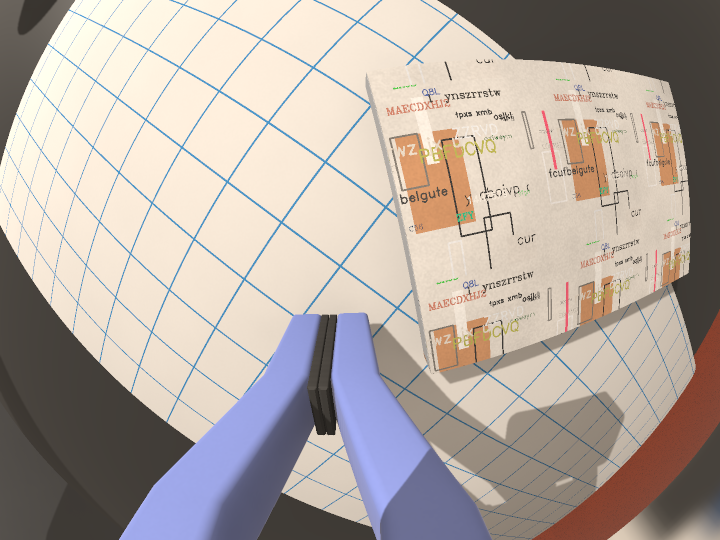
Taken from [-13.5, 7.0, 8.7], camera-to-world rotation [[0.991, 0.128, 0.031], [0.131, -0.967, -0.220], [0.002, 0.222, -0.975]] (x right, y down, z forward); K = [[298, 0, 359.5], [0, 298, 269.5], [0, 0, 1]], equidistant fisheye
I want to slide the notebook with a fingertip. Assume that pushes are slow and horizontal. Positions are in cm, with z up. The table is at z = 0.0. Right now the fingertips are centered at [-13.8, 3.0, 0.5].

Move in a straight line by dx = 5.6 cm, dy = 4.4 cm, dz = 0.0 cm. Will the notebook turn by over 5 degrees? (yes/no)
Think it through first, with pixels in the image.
The push goes from [331, 337] to [531, 223].
In the image, it goes mostly right.
The center of mass is at [590, 192].
The push's line passes through the center of mass.
Pushing right, through the center of mass, slides it with almost no turn.
Answer: no
